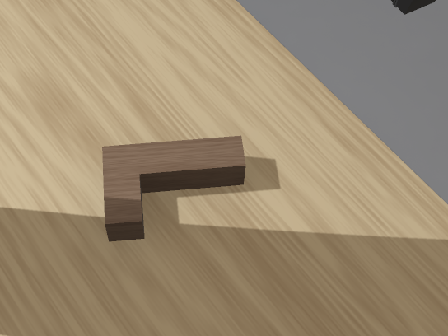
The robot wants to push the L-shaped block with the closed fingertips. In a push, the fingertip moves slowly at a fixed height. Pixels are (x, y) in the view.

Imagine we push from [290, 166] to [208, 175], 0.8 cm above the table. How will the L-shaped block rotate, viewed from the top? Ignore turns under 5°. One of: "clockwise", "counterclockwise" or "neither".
neither
